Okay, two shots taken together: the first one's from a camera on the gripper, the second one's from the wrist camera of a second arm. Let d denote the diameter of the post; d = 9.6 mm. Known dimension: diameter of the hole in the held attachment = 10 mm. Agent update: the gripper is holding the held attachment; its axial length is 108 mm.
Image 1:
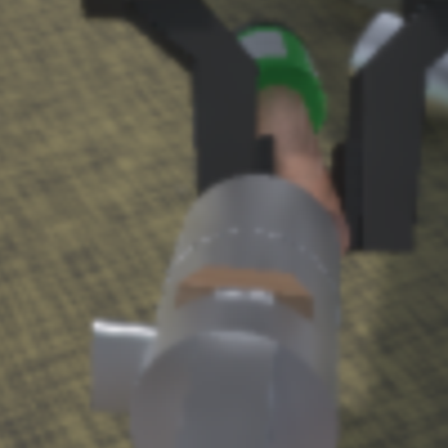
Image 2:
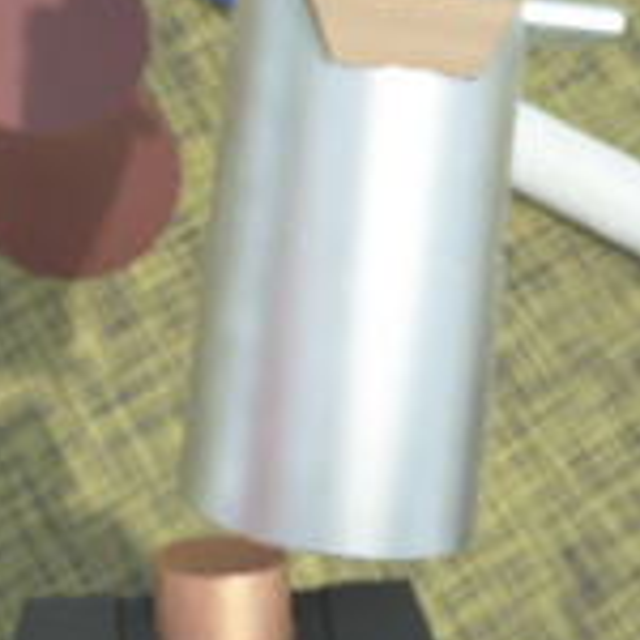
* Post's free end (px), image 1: [313, 239]
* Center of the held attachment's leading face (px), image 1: [259, 249]
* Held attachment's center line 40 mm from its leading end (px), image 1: [236, 398]
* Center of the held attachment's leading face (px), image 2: [323, 508]
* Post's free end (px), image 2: [220, 555]
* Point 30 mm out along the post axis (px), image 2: [205, 128]
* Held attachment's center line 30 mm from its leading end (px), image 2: [368, 89]
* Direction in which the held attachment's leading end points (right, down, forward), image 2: [-0.11, 0.99, -0.03]
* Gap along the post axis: 3 mm
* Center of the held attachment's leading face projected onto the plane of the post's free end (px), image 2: [325, 548]
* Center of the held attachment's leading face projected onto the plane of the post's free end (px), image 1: [257, 240]

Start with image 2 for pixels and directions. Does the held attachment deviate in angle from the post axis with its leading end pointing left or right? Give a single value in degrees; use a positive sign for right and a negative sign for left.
-8

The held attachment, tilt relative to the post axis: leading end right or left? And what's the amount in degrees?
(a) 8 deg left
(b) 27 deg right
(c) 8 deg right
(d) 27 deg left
a

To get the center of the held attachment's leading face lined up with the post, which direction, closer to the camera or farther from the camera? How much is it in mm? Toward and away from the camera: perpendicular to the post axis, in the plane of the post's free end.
Closer, 1 mm

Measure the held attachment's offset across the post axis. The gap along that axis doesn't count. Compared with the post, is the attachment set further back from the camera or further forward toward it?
Further back

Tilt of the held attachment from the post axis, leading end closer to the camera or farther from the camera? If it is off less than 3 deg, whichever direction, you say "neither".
neither

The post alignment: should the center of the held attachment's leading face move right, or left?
Left
